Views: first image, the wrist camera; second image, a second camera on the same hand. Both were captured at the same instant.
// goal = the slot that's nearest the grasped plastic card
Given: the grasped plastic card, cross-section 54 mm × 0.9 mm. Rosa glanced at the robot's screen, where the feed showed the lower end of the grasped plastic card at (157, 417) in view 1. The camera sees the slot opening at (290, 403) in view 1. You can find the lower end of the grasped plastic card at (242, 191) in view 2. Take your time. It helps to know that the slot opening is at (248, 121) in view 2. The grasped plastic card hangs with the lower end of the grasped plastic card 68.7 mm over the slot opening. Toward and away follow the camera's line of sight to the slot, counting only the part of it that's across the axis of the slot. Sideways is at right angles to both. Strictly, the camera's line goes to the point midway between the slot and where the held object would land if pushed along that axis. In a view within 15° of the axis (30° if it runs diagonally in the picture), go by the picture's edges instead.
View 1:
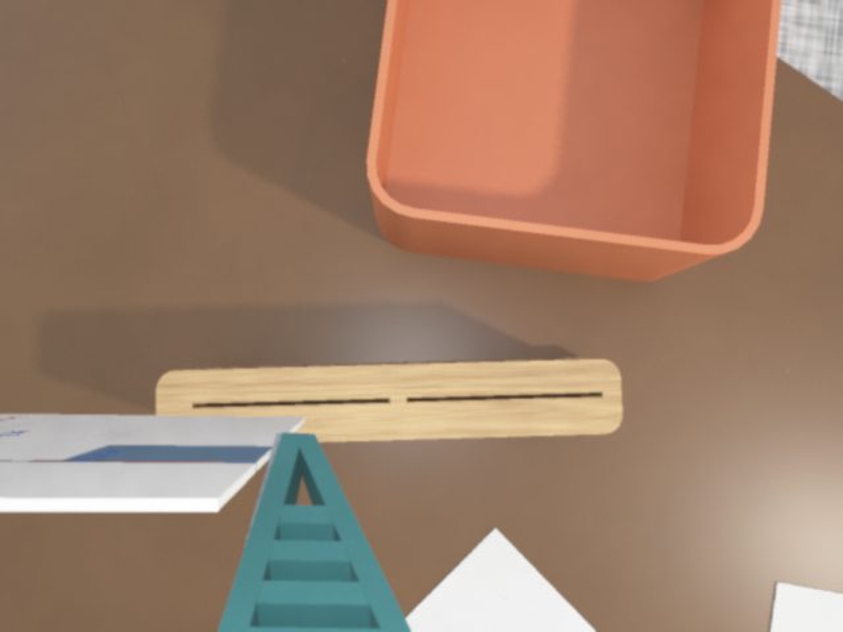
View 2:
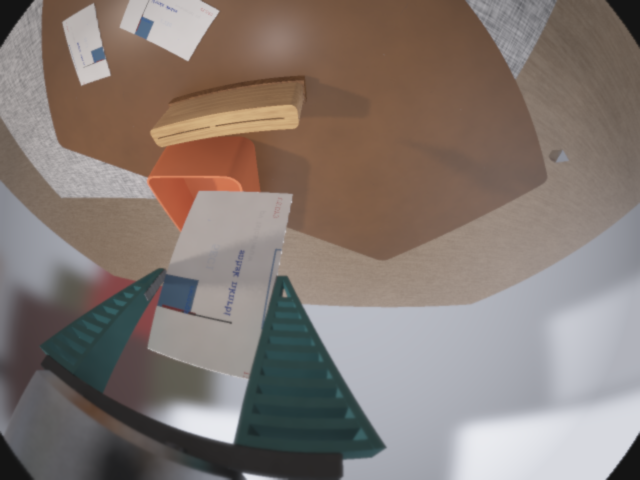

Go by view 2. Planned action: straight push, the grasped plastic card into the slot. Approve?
No. Tilt the grasped plastic card's rear end 3° right, pivoting on its tip. Turn it 2° counterclockwise, as seen from its rear end. Move the grasped plastic card 12 mm left and 7 mm farther from the camera. Then slide it straight in.
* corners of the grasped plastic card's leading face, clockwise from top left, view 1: (13, 413), (297, 417), (297, 421), (13, 418)
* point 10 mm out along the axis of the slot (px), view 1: (284, 404)
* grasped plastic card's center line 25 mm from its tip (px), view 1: (112, 429)
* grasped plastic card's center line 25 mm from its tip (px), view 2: (228, 232)
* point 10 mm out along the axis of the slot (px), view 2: (244, 129)
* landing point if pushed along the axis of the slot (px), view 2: (266, 119)
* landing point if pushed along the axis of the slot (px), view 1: (240, 403)

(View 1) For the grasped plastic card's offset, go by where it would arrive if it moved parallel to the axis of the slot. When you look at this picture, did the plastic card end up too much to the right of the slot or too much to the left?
left

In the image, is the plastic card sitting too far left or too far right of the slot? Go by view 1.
Left

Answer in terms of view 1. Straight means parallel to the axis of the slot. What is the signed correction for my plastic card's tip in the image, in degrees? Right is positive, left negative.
4°
